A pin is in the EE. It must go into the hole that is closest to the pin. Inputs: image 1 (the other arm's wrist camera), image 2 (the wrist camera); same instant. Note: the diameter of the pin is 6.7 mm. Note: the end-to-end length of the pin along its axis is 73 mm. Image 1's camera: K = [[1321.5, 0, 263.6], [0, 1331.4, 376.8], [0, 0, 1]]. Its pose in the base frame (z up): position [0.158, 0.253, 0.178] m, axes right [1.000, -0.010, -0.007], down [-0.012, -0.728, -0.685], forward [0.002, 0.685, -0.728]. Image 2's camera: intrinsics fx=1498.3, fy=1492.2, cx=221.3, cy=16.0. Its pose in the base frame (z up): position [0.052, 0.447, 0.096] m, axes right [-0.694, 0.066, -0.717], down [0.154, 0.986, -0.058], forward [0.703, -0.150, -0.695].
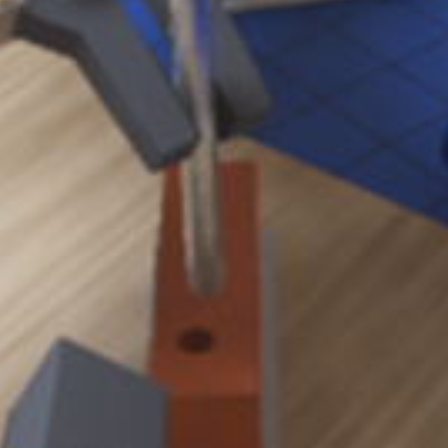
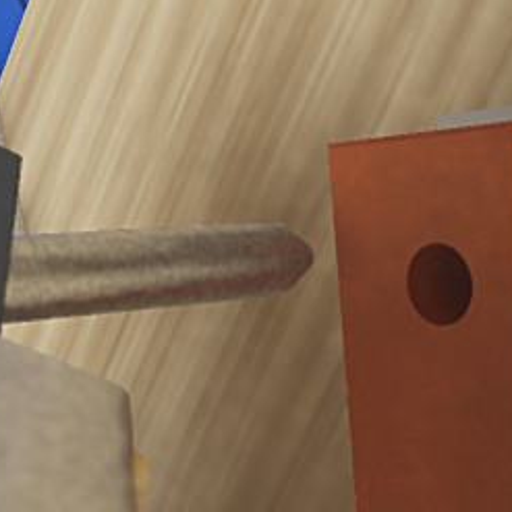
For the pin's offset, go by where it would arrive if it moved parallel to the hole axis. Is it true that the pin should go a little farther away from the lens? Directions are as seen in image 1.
Yes

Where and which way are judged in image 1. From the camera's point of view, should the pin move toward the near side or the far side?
Toward the far side.

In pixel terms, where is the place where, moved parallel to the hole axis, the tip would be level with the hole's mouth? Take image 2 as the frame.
[412, 247]

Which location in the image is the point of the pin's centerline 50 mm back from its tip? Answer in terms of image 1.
[195, 88]

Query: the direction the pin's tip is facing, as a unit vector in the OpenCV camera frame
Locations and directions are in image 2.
[0.72, 0.06, 0.69]

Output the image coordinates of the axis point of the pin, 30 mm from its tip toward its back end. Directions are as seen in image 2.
[44, 276]

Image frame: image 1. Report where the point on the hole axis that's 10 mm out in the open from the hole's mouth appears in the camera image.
[194, 306]

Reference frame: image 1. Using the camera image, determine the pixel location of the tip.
[206, 297]

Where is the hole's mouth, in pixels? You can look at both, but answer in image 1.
[196, 340]

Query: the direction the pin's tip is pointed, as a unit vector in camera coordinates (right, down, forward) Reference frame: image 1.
[0.01, 0.69, 0.73]

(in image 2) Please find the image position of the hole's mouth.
[439, 284]

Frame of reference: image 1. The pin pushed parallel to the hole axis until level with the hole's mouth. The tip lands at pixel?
[209, 353]

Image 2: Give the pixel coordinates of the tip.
[303, 256]

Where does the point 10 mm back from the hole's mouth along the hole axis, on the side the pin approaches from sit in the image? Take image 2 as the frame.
[373, 291]
